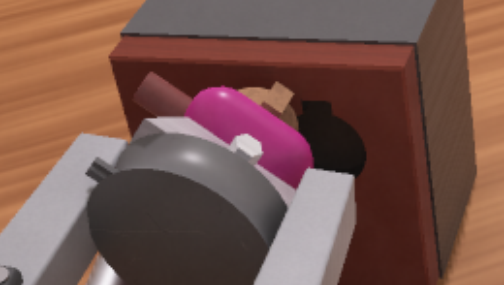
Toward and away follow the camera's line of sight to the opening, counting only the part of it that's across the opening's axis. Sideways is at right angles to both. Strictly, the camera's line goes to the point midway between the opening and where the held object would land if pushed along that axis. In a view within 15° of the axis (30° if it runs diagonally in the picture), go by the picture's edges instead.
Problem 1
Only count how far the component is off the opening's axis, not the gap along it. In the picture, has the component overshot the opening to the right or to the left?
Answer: It has overshot to the left.
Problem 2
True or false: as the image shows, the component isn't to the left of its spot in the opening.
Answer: False
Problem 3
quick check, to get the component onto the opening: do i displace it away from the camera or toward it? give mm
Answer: away from the camera, 1.5 mm
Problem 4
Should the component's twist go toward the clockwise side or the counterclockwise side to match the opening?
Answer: counterclockwise
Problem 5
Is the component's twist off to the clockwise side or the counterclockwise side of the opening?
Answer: clockwise
